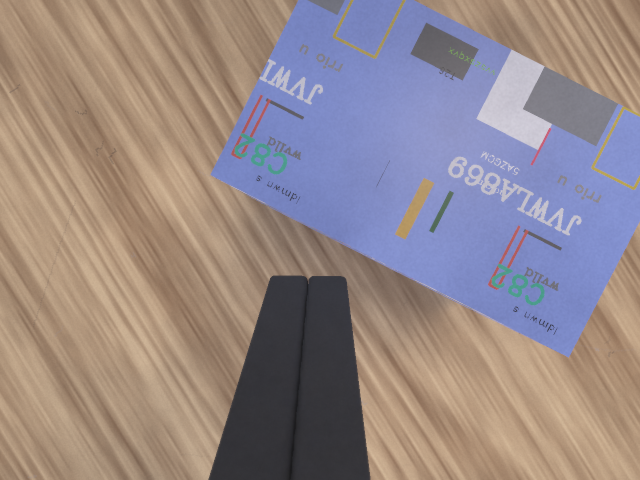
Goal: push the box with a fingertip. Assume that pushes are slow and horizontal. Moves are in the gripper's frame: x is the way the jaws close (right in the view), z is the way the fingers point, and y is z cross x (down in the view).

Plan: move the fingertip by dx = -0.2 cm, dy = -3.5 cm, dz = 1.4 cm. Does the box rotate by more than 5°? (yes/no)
yes

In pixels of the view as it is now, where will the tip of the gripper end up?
(302, 161)
